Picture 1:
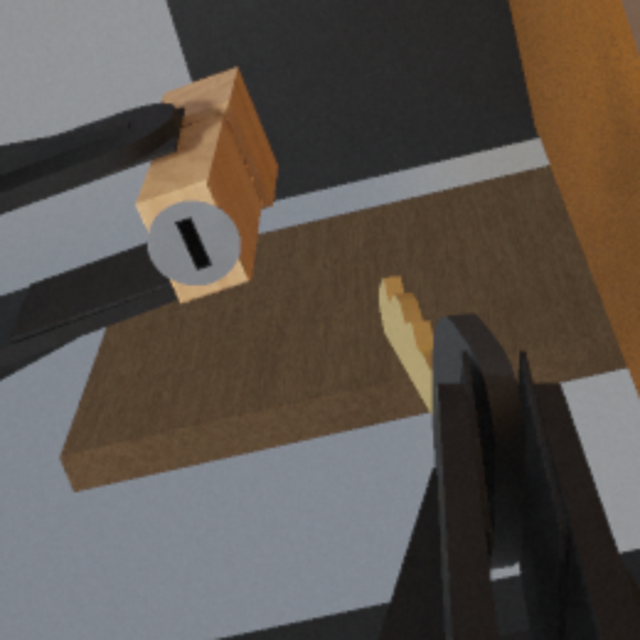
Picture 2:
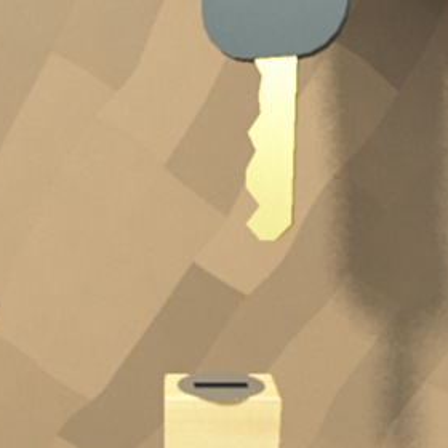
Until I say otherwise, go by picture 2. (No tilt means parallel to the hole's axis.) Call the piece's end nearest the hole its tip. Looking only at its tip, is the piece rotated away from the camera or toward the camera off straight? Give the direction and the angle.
Toward the camera, 12°
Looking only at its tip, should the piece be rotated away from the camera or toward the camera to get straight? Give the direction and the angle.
Away from the camera, 12°
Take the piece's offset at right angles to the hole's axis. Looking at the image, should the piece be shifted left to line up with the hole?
Yes
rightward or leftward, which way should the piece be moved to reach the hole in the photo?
leftward
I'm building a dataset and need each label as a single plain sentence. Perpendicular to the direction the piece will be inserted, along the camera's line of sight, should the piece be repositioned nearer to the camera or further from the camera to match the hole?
It should be repositioned nearer to the camera.
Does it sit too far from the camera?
Yes.
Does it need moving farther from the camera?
No.
